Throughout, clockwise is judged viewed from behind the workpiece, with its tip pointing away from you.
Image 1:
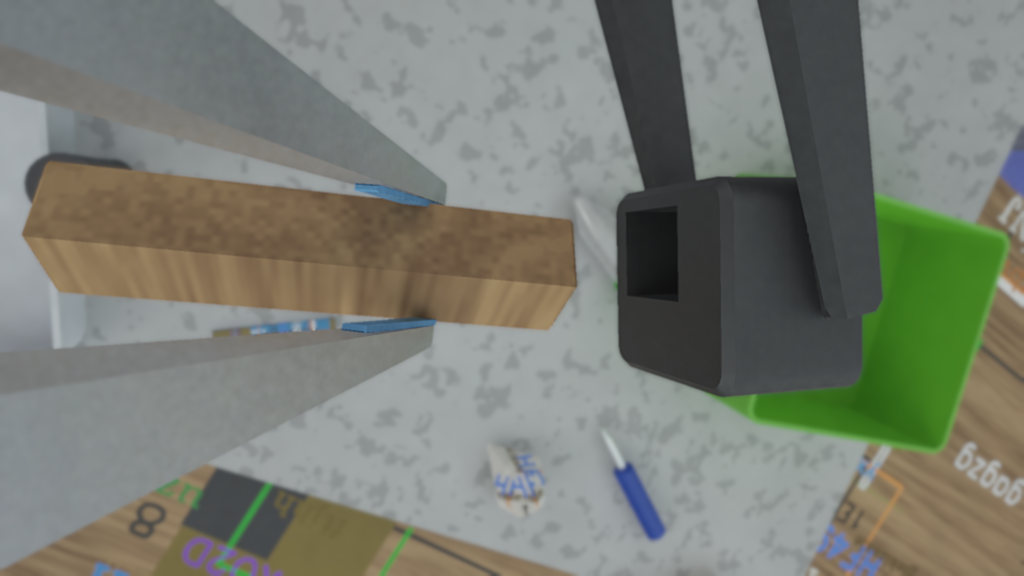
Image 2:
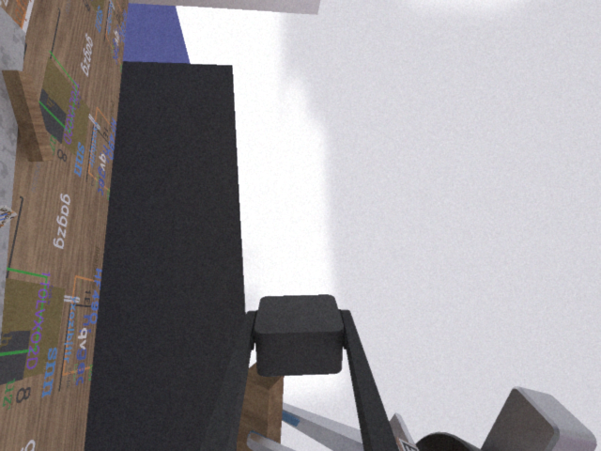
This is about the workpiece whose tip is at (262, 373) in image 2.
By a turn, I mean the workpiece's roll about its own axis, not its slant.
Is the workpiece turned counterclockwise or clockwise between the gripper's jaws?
Counterclockwise

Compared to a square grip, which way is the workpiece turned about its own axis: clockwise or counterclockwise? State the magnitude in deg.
Counterclockwise, 30°
